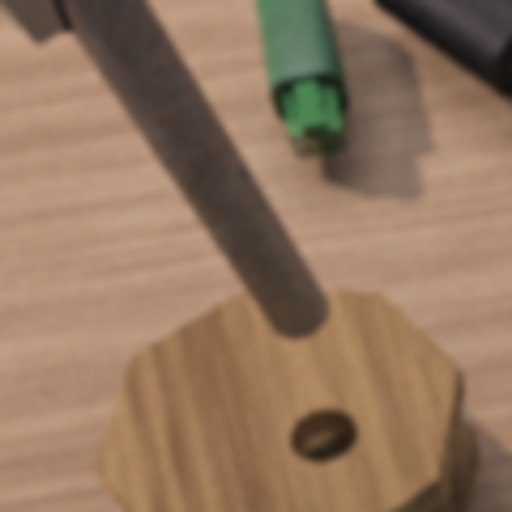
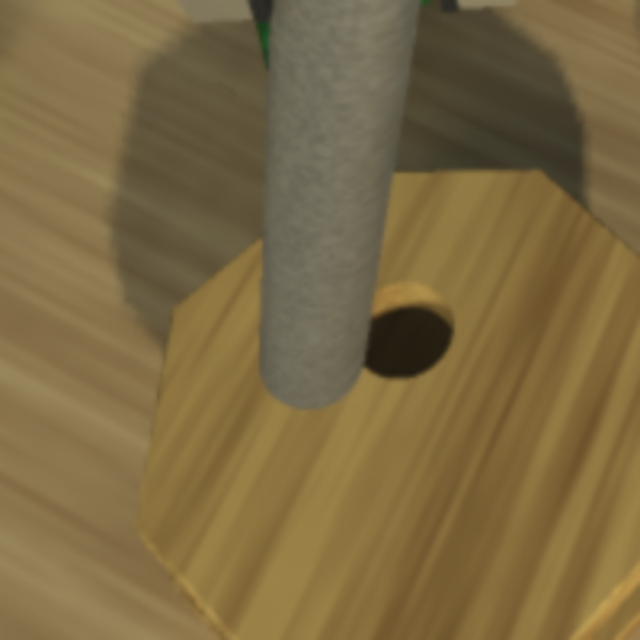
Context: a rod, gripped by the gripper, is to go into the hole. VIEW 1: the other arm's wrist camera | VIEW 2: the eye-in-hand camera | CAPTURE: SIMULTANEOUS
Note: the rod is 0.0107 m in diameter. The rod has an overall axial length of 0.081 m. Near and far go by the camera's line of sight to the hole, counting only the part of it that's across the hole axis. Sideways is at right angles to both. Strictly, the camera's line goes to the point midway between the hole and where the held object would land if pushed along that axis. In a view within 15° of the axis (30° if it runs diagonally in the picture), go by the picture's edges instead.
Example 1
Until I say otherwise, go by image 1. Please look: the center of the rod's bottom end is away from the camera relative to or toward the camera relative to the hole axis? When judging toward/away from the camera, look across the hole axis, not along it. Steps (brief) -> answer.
Image 1: tip at (300, 313), hole at (324, 435)
Image 2: tip at (311, 360), hole at (402, 330)
Let g be the gap along the axis, d the offset away from image 1's camera, and s the offset to the right in image 1
s ≈ 3.3 mm
In image 1 it looks 20.7 mm out along the axis: 0.64 g + 0.77 d - 0.01 s = 20.7
In image 2 it looks -0.6 mm out along the axis: 0.42 g - 0.76 d + 0.5 s = -0.6
Solving: g = 17.3 mm, d = 12.5 mm
Answer: Away

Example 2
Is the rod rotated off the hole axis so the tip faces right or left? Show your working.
Tip at (300, 313)
50 mm back along its center line: (166, 104)
If it were straight, that would be at (214, 73)
The difference has a component of 56.1 px left
At about 7.31 px/mm, that's 56.1 / 7.31 = 7.7 mm
Its rear end leans asin(7.7 / 50) = 9° that way, so its tip points right
Answer: Right

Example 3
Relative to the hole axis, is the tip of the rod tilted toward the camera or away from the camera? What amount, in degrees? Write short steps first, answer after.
If it were straight, the rod would be seen about 44° from end-on
It's seen about 42° from end-on
Its rear end leans 44 - 42 = 2° toward the camera, so its tip points away from the camera
Answer: Away, 2°
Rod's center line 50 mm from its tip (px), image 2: (335, 111)
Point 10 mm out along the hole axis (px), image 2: (395, 293)
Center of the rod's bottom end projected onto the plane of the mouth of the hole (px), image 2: (331, 421)
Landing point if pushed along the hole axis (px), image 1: (323, 378)

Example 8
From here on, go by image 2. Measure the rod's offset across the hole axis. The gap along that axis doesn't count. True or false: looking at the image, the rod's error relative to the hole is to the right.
False

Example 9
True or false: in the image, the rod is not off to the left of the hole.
False
